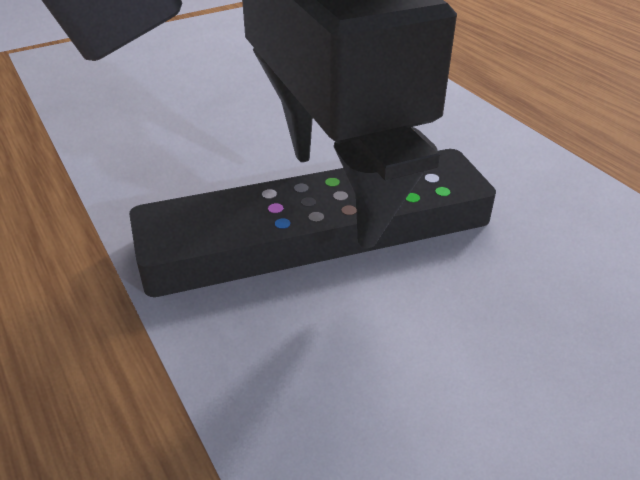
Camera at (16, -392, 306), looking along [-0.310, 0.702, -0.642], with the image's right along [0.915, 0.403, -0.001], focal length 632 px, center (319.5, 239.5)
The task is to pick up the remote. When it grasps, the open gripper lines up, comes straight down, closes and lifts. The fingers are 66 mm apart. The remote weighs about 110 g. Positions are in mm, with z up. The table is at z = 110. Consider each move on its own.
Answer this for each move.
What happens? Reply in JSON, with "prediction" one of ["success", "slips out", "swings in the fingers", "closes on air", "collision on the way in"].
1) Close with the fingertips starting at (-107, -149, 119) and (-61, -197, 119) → {"prediction": "success"}
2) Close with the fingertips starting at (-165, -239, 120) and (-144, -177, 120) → {"prediction": "slips out"}
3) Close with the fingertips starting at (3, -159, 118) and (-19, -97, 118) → {"prediction": "slips out"}
